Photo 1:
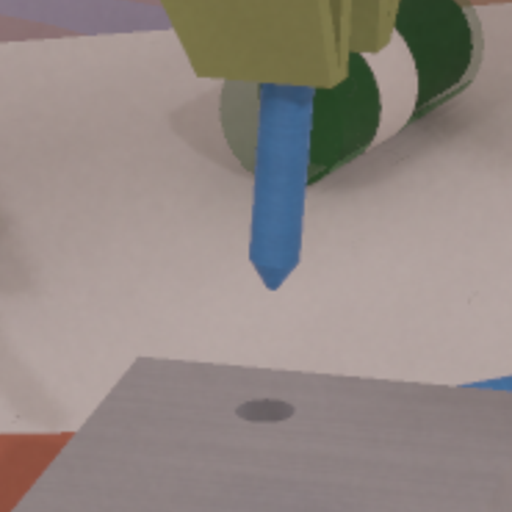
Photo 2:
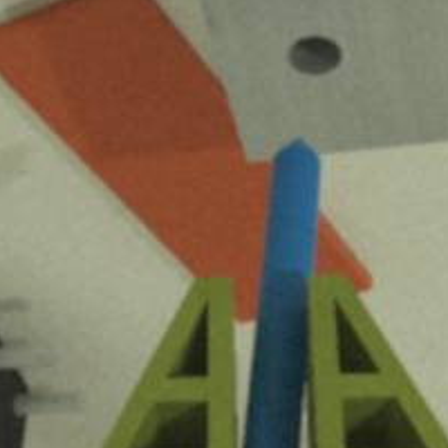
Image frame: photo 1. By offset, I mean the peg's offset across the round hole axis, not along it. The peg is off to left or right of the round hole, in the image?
Right

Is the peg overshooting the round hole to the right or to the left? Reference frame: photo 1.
right

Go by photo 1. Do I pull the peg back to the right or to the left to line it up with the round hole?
left

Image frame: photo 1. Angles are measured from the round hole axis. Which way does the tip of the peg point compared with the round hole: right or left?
Left

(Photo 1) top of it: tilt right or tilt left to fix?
left

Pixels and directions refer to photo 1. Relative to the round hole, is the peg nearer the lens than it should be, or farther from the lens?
Farther
